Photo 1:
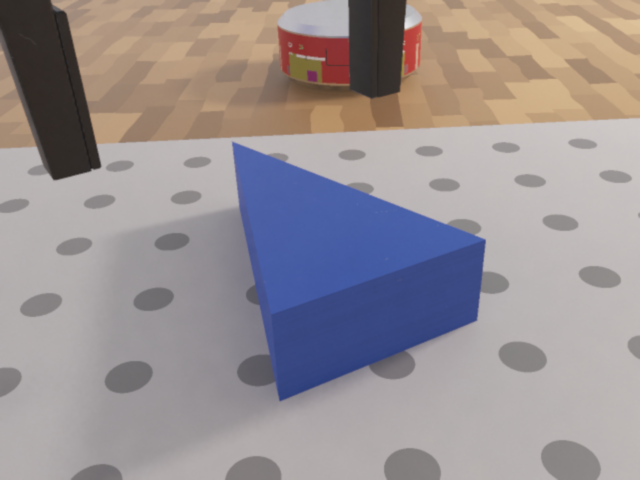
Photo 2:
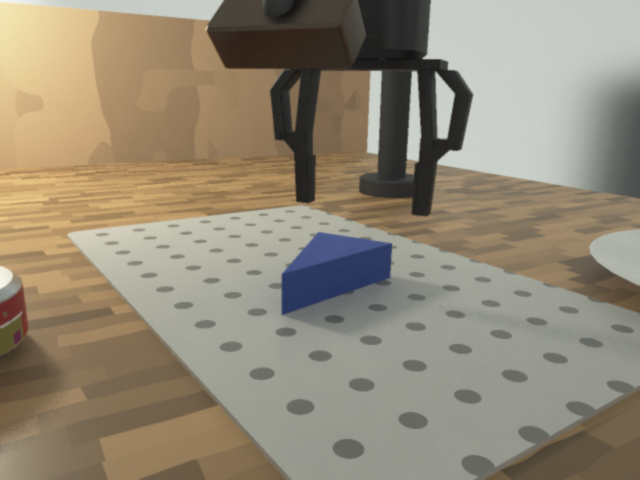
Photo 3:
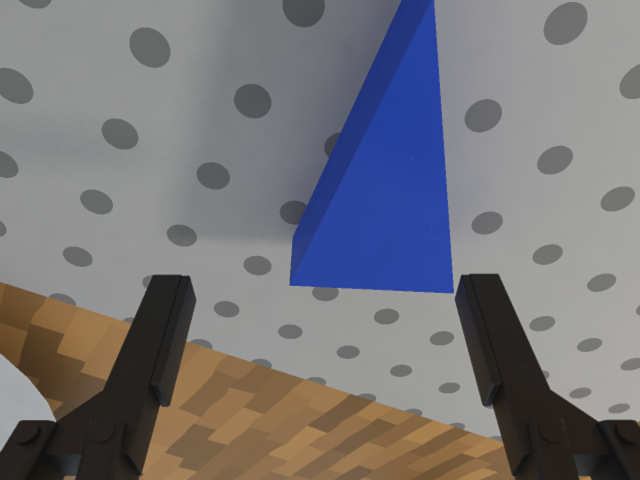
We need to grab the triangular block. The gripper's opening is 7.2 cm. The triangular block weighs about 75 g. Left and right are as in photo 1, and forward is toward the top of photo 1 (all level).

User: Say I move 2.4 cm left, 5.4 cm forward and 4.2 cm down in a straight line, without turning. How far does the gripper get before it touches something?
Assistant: All the way
